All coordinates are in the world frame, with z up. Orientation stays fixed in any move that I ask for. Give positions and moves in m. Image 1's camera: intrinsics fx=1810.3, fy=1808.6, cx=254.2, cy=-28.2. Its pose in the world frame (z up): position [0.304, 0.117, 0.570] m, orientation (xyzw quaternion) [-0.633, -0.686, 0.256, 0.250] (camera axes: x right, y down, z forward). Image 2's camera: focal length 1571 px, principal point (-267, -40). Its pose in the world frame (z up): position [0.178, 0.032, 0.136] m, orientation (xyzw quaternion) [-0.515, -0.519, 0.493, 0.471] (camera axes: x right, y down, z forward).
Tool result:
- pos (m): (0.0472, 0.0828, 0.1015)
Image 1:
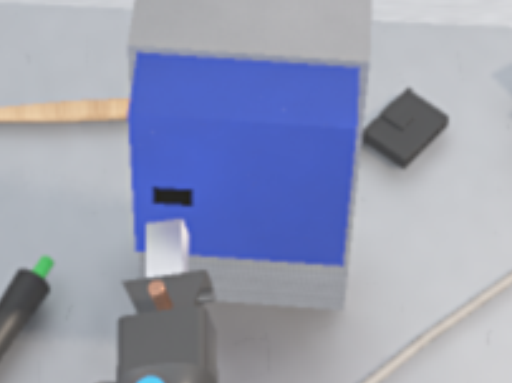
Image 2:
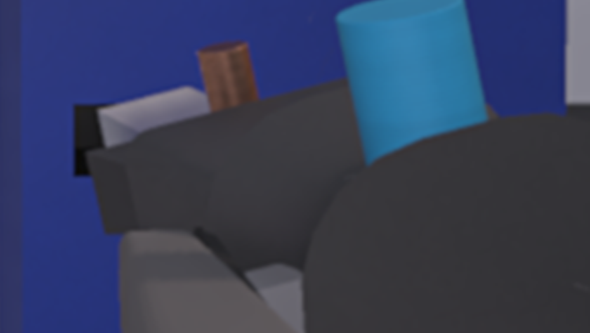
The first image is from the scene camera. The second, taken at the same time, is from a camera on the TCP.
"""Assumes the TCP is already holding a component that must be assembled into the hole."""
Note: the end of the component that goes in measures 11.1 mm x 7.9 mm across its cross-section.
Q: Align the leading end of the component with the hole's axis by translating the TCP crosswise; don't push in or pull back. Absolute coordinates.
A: (0.0472, 0.0829, 0.0976)
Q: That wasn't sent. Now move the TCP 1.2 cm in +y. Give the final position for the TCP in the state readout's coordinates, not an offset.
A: (0.0472, 0.0948, 0.1015)
